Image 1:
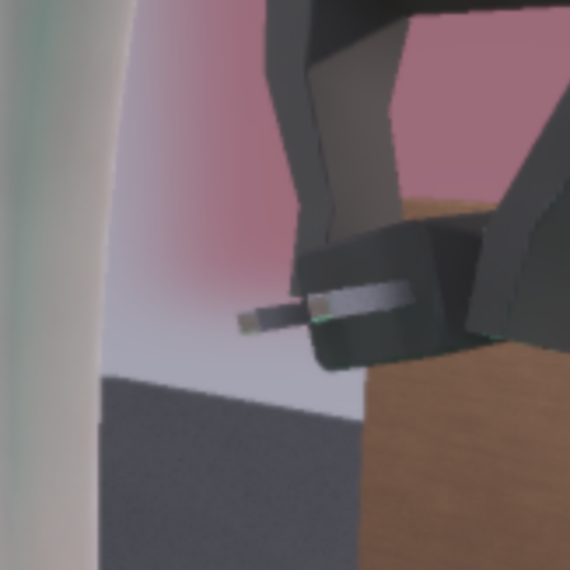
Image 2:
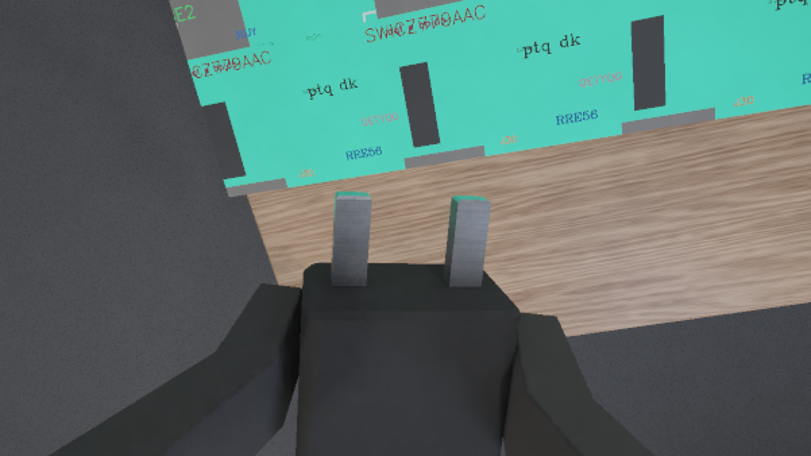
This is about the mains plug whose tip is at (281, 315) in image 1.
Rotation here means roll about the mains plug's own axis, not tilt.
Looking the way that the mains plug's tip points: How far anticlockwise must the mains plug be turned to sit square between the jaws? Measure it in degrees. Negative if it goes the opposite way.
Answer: 14
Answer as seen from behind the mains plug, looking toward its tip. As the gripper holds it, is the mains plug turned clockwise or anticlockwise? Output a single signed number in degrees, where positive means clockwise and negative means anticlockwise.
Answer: 14
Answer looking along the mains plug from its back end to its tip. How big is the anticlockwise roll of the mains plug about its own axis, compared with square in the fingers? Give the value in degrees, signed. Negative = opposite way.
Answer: -14
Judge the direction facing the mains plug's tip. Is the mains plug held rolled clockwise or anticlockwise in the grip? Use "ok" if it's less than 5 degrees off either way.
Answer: Anticlockwise
